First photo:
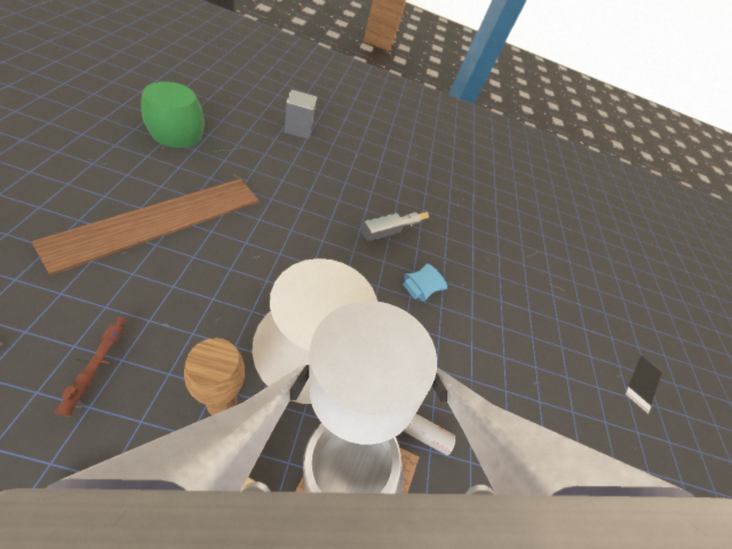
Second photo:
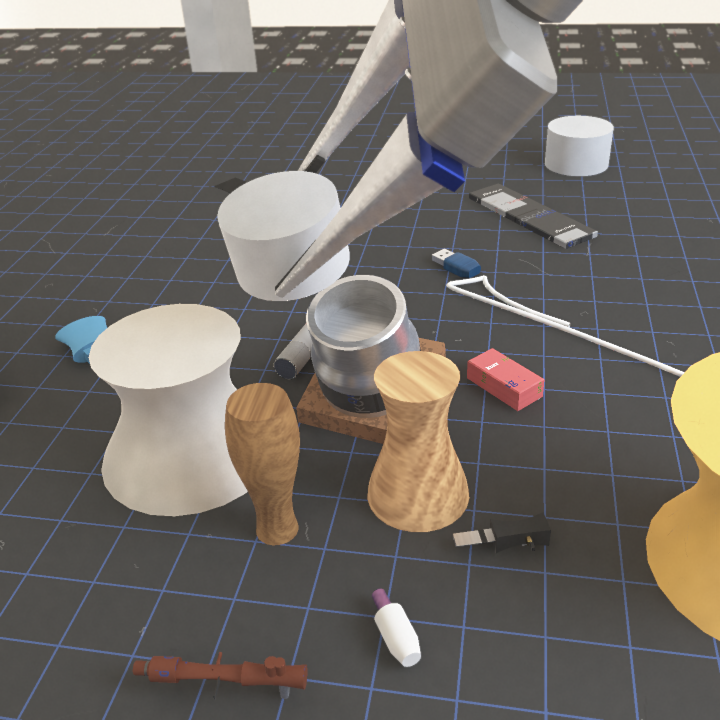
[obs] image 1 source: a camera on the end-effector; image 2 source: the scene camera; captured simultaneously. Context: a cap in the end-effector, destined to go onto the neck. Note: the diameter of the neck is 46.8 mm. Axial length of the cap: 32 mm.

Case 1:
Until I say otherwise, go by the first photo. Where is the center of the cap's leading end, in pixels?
(364, 386)
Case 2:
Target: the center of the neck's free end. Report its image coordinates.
(352, 458)
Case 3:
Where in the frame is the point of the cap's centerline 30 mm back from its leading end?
(373, 353)
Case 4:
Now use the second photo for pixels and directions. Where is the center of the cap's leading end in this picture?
(293, 264)
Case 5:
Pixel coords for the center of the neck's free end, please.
(355, 309)
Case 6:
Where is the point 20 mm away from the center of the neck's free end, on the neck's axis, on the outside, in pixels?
(347, 279)
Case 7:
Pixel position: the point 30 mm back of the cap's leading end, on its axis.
(277, 207)
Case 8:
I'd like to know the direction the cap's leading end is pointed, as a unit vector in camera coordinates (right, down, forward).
[0.16, 0.71, 0.68]
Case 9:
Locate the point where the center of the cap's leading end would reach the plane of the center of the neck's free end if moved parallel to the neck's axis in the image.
(306, 307)
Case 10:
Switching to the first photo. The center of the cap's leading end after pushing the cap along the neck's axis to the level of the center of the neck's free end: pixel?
(365, 410)
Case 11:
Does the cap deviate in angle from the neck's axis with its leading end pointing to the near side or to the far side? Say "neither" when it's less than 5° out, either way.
neither
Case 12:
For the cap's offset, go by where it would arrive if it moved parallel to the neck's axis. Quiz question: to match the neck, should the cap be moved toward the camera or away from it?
Toward it
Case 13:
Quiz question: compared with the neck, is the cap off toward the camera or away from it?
Away from it
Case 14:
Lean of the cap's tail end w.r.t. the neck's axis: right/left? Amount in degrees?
right, 7.0°
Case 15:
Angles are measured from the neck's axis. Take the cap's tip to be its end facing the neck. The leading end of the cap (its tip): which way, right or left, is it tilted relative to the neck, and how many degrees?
Left, 7.0°
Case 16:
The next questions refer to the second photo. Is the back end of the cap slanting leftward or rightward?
It slants rightward.
